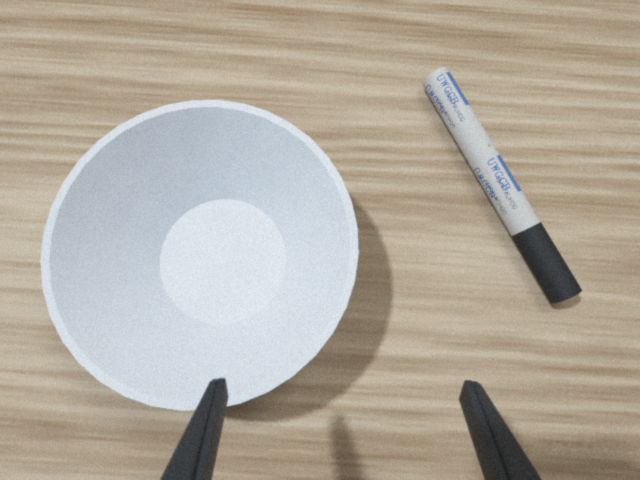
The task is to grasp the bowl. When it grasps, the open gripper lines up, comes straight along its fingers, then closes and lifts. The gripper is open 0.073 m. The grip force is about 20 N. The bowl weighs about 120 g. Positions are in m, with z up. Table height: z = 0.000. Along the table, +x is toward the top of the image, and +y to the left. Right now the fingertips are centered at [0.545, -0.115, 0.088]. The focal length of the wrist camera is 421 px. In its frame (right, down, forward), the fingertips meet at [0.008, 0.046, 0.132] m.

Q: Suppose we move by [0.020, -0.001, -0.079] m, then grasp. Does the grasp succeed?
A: No

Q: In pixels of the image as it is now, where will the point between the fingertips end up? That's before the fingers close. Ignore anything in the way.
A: [334, 324]

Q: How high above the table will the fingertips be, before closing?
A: 0.008 m
